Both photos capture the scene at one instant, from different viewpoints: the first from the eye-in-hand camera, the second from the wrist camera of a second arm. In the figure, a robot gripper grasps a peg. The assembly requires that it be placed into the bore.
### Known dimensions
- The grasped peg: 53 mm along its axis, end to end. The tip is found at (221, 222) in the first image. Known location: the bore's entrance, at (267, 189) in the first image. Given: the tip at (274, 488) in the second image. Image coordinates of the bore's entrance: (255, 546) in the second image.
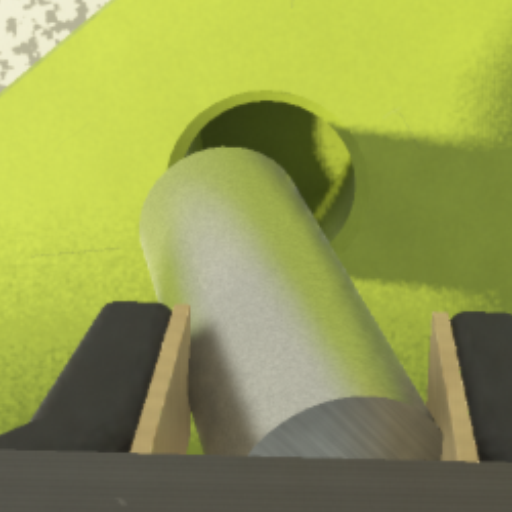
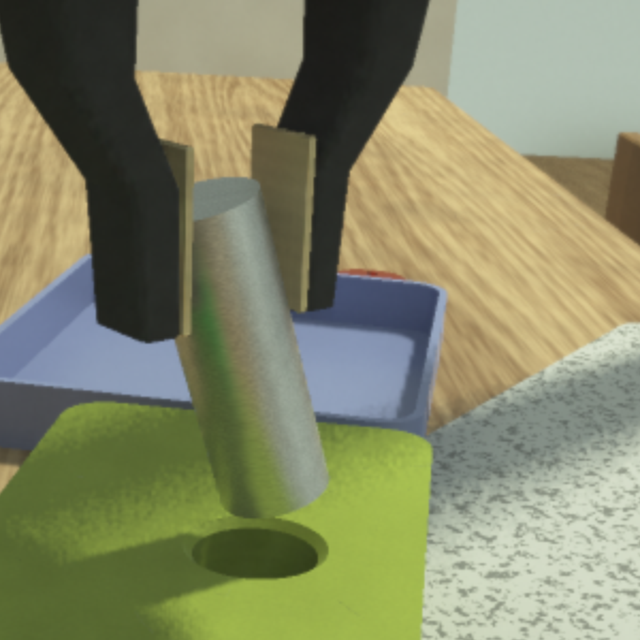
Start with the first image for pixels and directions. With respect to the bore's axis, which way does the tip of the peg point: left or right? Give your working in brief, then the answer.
Tip at (221, 222)
30 mm back along its center line: (279, 354)
If it were straight, that would be at (194, 328)
The difference has a component of 89.1 px right
At about 10.33 px/mm, that's 89.1 / 10.33 = 8.6 mm
Its tail end leans asin(8.6 / 30) = 17° that way, so its tip points left
=> Left

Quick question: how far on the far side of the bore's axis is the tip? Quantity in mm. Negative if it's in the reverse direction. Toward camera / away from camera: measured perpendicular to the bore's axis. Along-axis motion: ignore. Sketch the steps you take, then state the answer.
The first image: tip at (221, 222), bore at (267, 189)
The second image: tip at (274, 488), bore at (255, 546)
Let g be the gap along the axis, d the offset away from the first image's camera, and s the offset to the right in the first image
s ≈ -4.6 mm
In the first image it looks 4.8 mm out along the axis: 0.32 g + 0.95 d + 0.04 s = 4.8
In the second image it looks 10.2 mm out along the axis: 0.9 g + 0.37 d - 0.23 s = 10.2
Solving: g = 9.3 mm, d = 2.1 mm
=> +2.1

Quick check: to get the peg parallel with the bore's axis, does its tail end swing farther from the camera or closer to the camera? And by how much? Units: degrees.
Closer, 3°

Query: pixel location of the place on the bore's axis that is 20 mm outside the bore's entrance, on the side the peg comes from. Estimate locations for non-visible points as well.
(258, 245)

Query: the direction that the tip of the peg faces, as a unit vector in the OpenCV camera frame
[-0.29, -0.37, 0.88]

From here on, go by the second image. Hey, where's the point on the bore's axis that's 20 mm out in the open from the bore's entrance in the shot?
(261, 439)

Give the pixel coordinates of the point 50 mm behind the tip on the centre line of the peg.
(203, 215)

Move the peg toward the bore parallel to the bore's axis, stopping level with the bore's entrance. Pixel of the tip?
(272, 536)

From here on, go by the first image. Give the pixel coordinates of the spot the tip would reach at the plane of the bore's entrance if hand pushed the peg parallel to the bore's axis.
(228, 197)

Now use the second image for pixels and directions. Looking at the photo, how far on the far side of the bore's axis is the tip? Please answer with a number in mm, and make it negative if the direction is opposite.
+4.3

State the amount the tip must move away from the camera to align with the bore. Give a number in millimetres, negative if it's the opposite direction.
-4.3

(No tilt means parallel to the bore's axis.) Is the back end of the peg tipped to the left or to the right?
left

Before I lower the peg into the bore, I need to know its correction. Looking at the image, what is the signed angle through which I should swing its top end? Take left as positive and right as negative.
-16°
